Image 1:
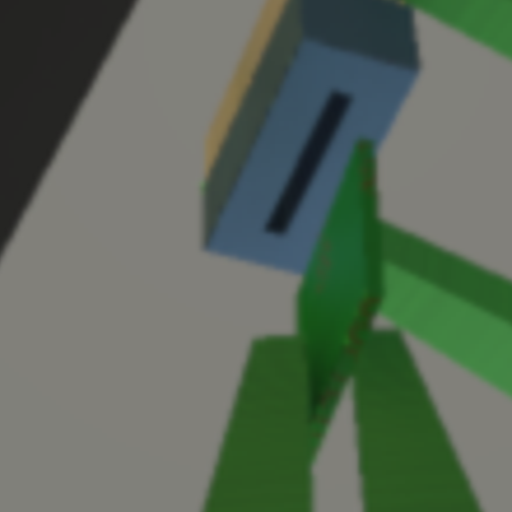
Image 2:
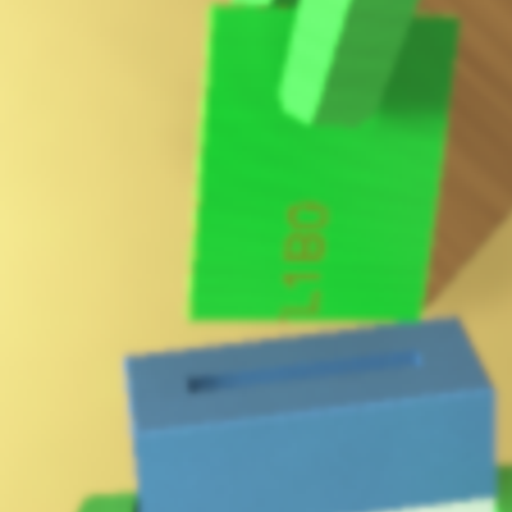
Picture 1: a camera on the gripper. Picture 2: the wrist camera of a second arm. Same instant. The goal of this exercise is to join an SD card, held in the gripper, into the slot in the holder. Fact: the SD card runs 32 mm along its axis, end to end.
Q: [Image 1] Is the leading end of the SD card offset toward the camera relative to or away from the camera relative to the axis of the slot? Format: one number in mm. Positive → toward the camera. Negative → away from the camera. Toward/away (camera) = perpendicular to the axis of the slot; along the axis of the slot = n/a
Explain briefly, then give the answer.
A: Image 1: leading end at (334, 218), slot at (307, 165)
Image 2: leading end at (304, 319), slot at (304, 371)
Let g be the gap along the axis, d the offset away from image 1's camera, and s the offset to the right in image 1
s ≈ 3.1 mm
In image 1 it looks 6.6 mm out along the axis: 0.65 g + 0.76 d - 0.01 s = 6.6
In image 2 it looks 5.2 mm out along the axis: 0.84 g - 0.28 d - 0.46 s = 5.2
Solving: g = 8.4 mm, d = 1.5 mm
=> -1.5
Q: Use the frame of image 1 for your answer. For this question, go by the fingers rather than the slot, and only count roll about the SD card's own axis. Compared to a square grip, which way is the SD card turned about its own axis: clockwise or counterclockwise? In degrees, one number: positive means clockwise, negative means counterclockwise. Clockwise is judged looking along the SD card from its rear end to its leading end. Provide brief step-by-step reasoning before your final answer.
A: Across its leading end, its midline runs from (326, 216) to (342, 220)
Square in the fingers, that would run from (326, 218) to (343, 218)
So it's rolled about 22° clockwise
=> 22
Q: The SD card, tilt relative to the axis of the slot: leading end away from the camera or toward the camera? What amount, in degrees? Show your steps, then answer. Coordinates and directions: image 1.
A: Leading end at (334, 218)
30 mm back along its center line: (337, 371)
If it were straight, that would be at (346, 408)
The difference has a component of 33.8 px toward the camera
At about 6.32 px/mm, that's 33.8 / 6.32 = 5.3 mm
Its rear end leans asin(5.3 / 30) = 10° that way, so its leading end points away from the camera
=> away, 10°
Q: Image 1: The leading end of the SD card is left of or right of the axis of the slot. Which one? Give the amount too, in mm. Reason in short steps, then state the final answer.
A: Leading end at (334, 218), slot at (307, 165)
Gap along the axis ≈ 8.4 mm
Pushed straight in, it lands at (331, 173)
Its miss has a component of 24.2 px right
Scale that way ≈ 7.86 px/mm
Offset = 24.2 / 7.86 = 3.1 mm
=> right, 3.1 mm
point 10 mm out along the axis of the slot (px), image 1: (309, 219)
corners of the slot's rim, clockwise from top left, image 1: (331, 89), (354, 96), (284, 236), (262, 230)
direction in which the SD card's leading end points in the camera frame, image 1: [0.00, -0.43, 0.90]
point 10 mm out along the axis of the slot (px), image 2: (300, 288)
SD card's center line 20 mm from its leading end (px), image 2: (324, 131)
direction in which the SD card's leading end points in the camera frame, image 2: [-0.10, 0.94, 0.33]
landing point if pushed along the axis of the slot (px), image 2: (307, 389)
